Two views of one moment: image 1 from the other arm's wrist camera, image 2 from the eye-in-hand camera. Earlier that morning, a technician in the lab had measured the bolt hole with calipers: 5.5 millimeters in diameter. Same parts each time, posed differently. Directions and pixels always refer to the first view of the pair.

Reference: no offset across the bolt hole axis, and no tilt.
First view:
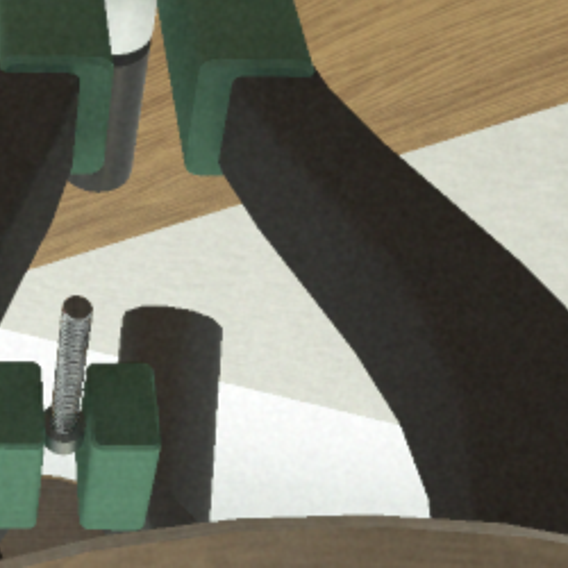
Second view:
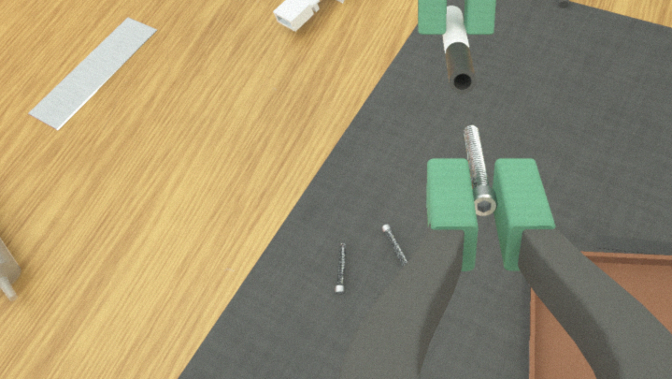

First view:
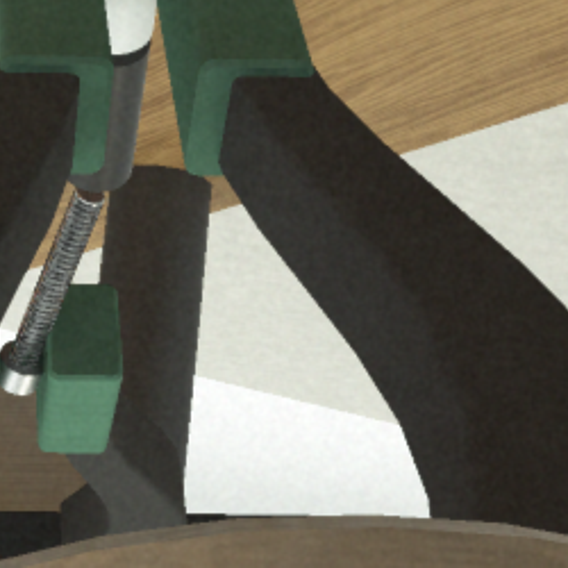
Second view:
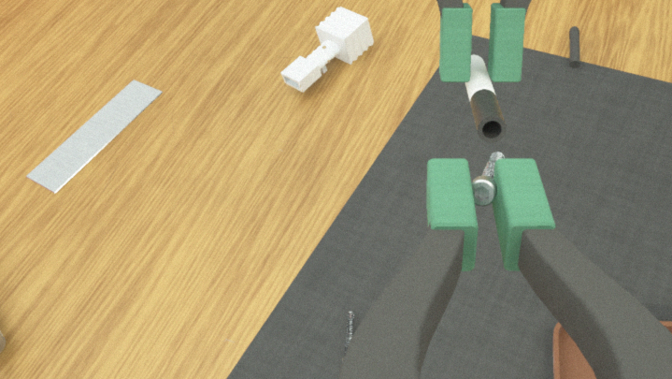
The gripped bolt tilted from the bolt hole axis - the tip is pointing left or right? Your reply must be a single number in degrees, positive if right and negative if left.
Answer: 12
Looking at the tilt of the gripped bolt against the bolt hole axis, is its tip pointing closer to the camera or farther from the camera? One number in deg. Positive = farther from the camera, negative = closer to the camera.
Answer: 16
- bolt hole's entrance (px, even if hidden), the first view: (95, 163)
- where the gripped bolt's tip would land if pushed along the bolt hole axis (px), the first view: (97, 137)

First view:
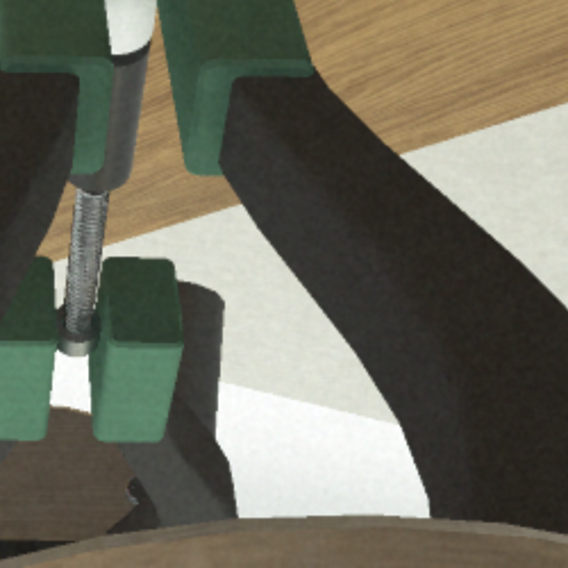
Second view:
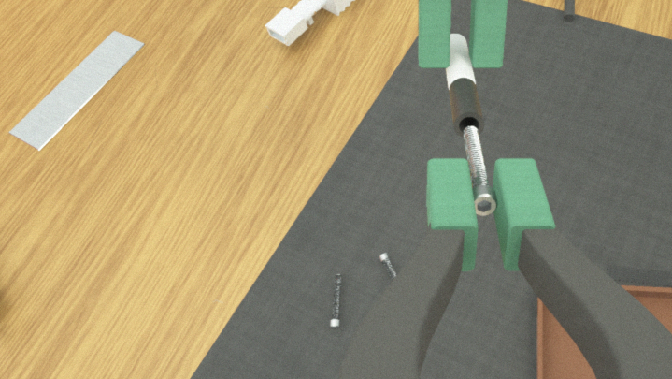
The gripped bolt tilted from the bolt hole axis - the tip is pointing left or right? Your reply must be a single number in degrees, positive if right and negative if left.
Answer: 0
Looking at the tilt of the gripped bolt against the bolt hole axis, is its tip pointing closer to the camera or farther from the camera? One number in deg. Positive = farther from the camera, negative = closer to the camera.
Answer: 0
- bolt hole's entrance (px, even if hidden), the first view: (95, 163)
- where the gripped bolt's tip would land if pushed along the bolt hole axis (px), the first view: (96, 164)
